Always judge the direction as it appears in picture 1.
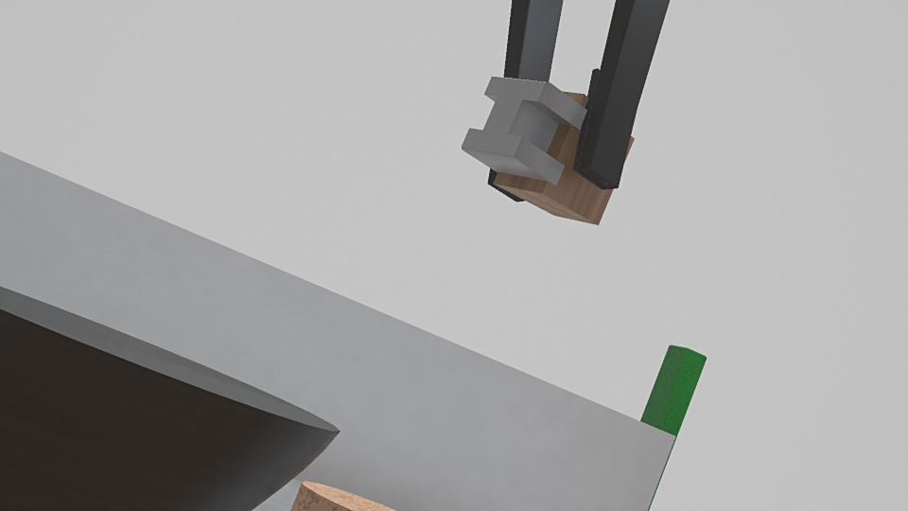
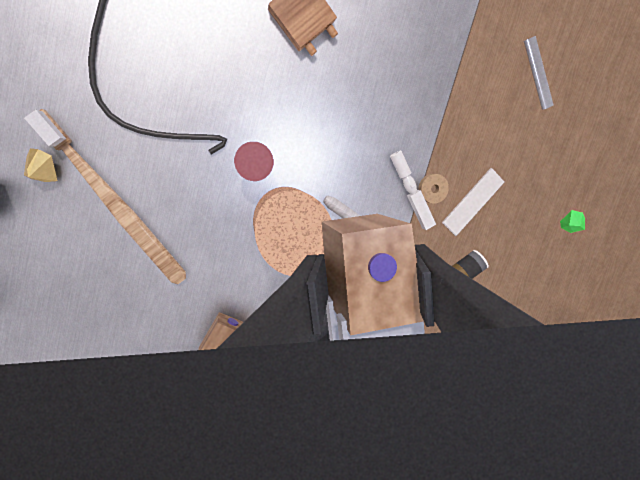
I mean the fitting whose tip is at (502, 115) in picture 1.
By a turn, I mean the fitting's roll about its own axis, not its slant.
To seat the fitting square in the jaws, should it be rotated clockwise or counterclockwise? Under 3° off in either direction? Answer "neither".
Counterclockwise
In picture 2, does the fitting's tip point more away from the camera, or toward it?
Away
